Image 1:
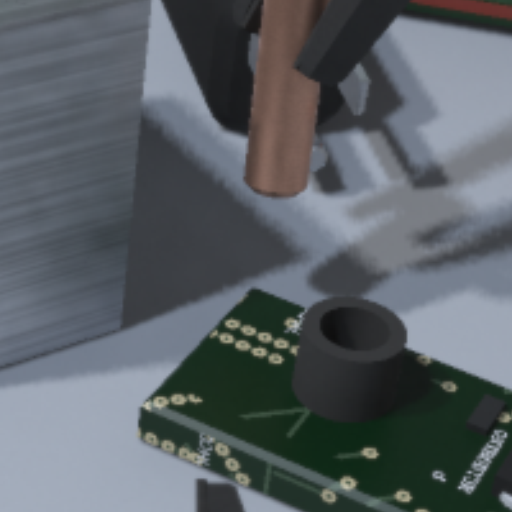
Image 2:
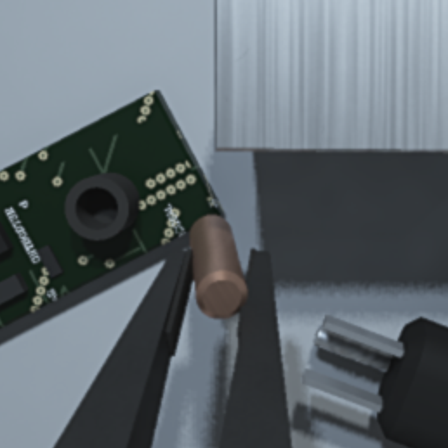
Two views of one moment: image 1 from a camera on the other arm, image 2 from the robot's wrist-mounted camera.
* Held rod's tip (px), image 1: (274, 190)
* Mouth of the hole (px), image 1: (354, 328)
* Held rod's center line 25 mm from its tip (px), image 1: (295, 13)
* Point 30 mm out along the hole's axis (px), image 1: (391, 131)
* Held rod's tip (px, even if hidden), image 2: (210, 233)
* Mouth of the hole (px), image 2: (96, 208)
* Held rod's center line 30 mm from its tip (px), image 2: (219, 283)
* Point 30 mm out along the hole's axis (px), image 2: (49, 229)
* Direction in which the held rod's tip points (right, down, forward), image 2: [-0.21, -0.19, 0.96]
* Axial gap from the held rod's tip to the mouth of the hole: 4.8 mm
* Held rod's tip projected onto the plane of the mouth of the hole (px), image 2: (214, 230)
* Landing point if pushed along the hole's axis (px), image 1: (270, 219)
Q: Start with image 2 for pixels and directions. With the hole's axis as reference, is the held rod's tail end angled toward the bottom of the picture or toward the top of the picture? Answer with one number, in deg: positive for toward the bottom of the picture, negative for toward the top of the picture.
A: +8
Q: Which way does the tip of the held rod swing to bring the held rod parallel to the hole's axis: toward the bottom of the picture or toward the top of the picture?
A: Down
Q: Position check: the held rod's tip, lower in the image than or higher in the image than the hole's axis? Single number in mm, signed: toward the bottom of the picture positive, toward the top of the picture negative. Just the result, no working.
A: +4.8
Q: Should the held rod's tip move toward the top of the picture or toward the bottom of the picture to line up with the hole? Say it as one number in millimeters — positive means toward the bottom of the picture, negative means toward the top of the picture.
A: -4.8
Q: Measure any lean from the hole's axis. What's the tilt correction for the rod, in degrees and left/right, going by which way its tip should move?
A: 12° right
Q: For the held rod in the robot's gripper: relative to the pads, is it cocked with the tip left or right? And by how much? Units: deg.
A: Left, 12°
